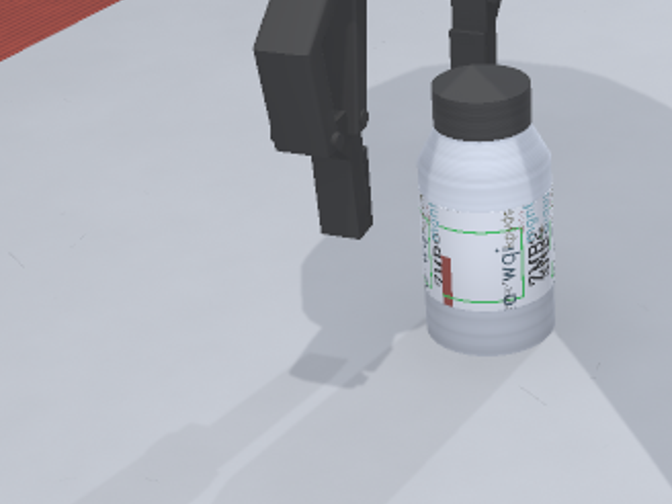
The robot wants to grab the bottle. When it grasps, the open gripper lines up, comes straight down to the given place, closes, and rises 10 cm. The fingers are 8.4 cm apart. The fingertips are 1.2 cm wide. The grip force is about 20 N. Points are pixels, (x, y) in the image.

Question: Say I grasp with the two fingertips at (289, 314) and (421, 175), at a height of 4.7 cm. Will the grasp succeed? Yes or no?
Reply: No
